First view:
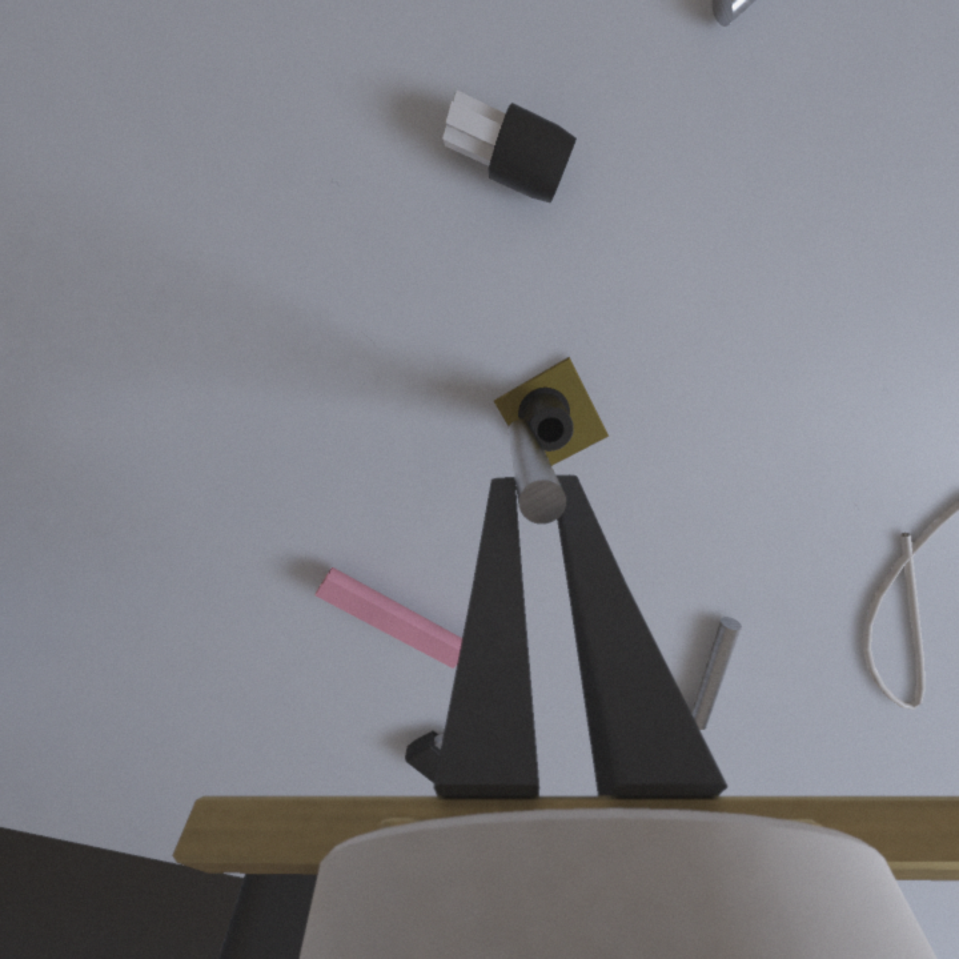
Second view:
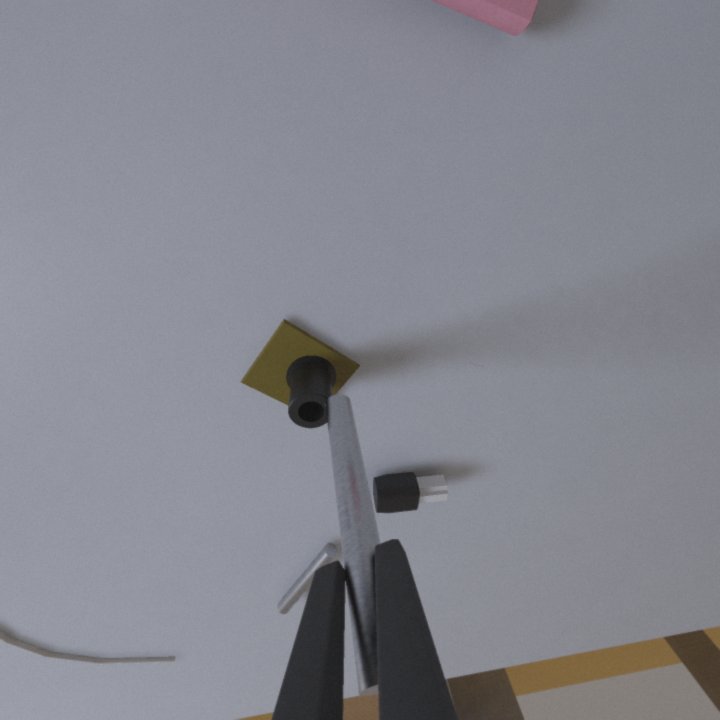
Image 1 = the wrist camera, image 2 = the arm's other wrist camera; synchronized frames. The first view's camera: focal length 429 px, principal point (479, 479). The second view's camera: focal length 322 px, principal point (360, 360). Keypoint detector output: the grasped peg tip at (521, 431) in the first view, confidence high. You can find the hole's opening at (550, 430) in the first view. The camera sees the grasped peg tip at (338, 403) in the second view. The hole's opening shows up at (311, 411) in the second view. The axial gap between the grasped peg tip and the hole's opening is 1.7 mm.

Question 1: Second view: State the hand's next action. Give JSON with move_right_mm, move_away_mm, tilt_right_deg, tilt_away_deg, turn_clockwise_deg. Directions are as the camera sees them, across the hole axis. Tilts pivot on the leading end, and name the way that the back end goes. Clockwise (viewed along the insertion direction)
{"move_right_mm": -9.0, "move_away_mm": 3.9, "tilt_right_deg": -3, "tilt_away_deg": -6, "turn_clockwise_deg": 0}

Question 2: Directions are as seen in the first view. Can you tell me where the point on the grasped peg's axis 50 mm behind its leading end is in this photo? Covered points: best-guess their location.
(534, 475)

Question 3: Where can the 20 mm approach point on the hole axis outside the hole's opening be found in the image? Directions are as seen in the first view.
(558, 451)

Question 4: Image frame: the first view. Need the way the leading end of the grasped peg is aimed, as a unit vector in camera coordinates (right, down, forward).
[0.04, -0.30, 0.95]

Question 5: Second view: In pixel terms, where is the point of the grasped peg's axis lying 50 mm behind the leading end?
(365, 574)

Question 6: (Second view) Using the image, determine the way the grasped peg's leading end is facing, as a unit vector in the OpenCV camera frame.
[-0.17, -0.59, 0.79]

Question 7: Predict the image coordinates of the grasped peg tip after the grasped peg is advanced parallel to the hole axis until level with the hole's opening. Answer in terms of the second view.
(337, 400)

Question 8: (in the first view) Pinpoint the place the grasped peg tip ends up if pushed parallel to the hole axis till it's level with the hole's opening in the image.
(520, 430)
